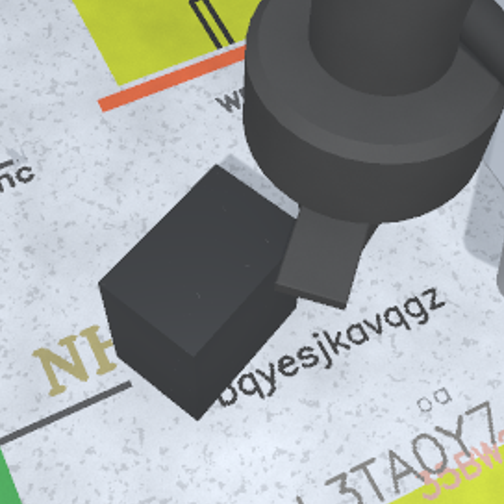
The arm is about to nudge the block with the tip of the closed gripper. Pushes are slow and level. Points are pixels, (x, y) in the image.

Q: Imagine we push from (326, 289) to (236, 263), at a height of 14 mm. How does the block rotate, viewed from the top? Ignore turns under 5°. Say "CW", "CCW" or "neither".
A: CCW
